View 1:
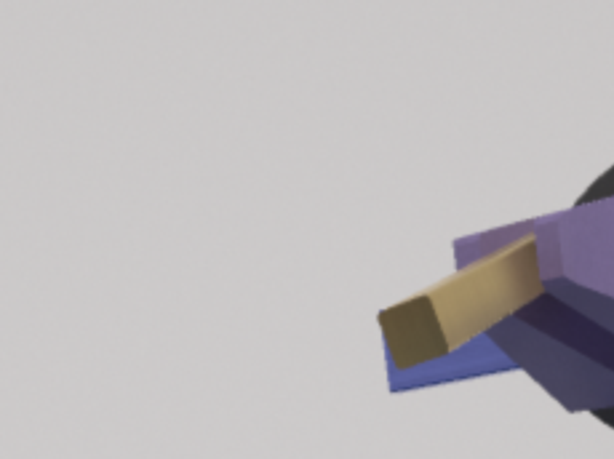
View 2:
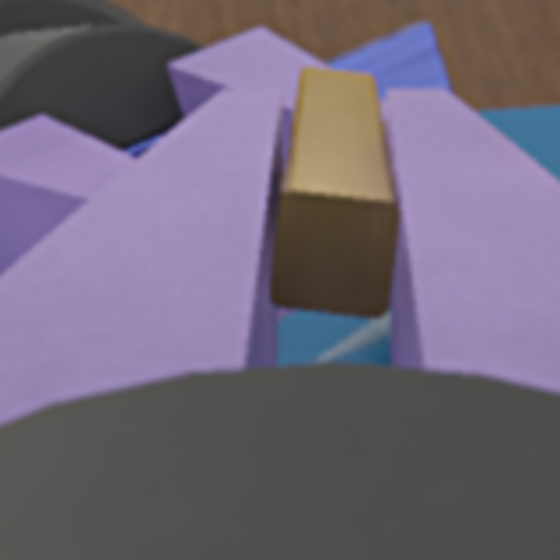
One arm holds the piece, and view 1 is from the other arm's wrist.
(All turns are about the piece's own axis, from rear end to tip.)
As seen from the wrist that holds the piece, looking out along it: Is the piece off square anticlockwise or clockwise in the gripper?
clockwise
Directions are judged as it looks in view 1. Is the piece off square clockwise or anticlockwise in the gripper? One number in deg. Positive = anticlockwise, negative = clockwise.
7
